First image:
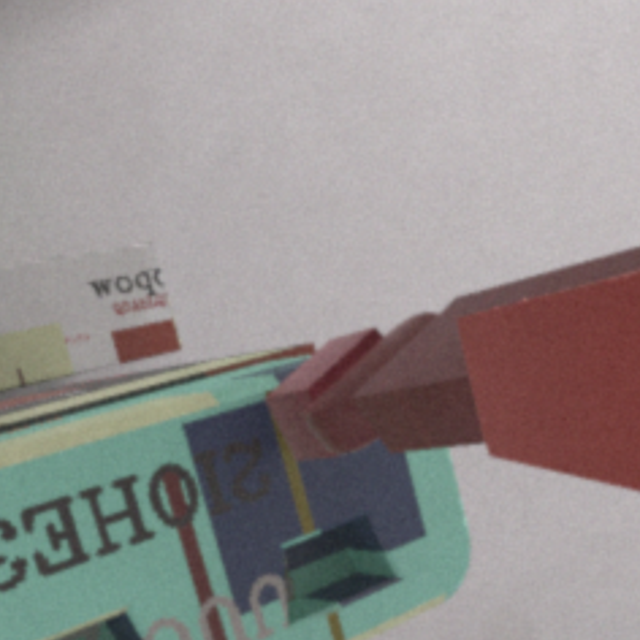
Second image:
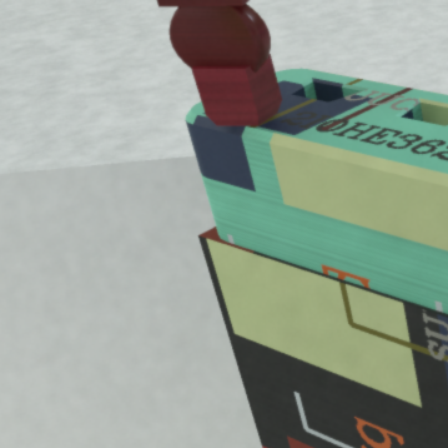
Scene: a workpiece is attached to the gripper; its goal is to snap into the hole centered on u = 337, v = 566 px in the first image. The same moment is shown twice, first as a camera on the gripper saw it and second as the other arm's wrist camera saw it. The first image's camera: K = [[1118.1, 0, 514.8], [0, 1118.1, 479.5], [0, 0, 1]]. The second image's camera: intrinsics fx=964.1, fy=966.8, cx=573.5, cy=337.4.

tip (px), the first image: [307, 396]
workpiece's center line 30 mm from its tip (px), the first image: [436, 371]
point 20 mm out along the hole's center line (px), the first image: [424, 575]
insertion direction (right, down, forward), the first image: [-0.66, 0.00, 0.75]
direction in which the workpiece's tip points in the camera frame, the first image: [-0.64, 0.04, 0.77]
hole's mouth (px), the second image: [323, 90]
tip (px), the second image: [244, 119]
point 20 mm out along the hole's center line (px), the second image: [307, 8]
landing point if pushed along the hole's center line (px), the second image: [244, 120]
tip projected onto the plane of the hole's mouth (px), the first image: [305, 397]
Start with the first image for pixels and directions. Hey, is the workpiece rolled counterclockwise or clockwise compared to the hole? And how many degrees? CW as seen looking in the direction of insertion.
counterclockwise, 23°
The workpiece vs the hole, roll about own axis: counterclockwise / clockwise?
counterclockwise
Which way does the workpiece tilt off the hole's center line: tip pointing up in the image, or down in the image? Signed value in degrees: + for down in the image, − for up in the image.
+3
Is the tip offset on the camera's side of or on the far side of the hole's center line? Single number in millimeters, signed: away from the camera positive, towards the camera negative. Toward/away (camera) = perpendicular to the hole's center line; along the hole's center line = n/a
-5.4
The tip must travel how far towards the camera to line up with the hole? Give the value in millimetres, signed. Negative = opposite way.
-5.4
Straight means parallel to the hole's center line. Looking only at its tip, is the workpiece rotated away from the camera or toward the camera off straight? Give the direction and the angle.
Away from the camera, 2°
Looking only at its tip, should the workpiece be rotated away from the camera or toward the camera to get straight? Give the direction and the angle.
Toward the camera, 2°
